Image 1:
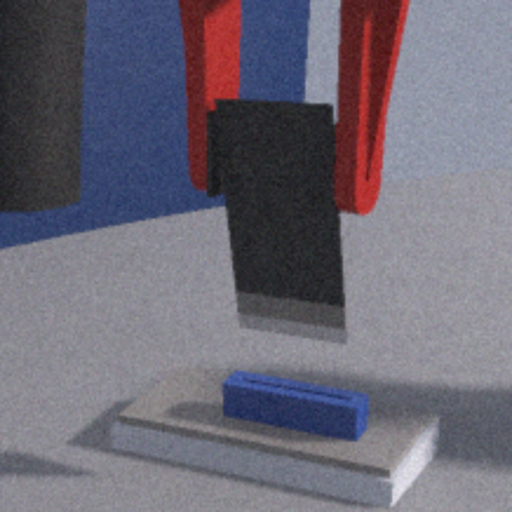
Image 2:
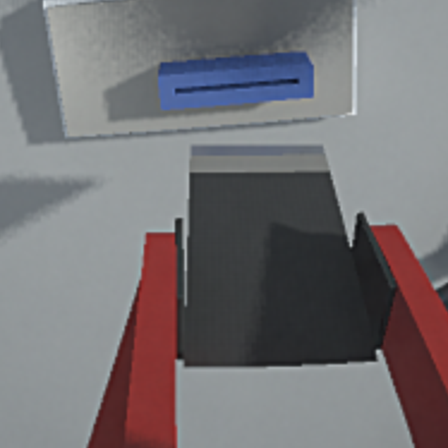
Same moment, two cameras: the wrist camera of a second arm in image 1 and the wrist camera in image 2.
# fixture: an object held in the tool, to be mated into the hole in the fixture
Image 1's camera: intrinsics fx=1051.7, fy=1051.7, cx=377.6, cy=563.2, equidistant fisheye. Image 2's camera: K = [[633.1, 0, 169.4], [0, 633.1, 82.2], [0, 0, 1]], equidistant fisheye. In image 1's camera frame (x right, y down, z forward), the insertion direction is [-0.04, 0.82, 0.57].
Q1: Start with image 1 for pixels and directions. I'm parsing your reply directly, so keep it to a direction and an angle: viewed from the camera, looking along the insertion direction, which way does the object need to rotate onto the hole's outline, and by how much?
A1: counterclockwise 4°
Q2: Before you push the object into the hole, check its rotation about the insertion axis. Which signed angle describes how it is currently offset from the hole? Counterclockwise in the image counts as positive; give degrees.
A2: -4°
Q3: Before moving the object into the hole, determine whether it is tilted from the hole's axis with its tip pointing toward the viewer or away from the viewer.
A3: Away
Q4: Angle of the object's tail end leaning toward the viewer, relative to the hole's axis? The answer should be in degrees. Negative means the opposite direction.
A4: 6
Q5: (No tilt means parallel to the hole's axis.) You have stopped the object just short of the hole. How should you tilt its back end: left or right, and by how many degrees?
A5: Right, 5°
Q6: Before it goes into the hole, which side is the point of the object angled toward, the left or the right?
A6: It's angled toward the right.
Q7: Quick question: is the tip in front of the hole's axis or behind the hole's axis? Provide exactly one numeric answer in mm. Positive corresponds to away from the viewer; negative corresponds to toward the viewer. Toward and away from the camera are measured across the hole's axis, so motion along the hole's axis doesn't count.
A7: -8
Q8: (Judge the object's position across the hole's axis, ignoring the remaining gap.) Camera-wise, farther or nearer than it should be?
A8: Nearer
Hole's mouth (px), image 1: [294, 388]
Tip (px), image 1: [292, 335]
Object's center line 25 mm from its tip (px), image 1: [283, 241]
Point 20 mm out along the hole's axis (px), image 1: [294, 316]
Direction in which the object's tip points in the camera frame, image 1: [0.04, 0.76, 0.65]
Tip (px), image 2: [257, 146]
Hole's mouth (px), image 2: [237, 86]
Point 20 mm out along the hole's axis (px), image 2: [244, 121]
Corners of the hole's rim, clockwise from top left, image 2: [174, 89], [298, 79], [298, 84], [175, 94]
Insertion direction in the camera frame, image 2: [0.02, -0.36, 0.93]
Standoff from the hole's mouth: 18 mm
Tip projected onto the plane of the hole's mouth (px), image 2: [249, 113]
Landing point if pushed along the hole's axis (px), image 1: [292, 401]
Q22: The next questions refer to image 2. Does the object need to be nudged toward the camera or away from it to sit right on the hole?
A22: Toward it
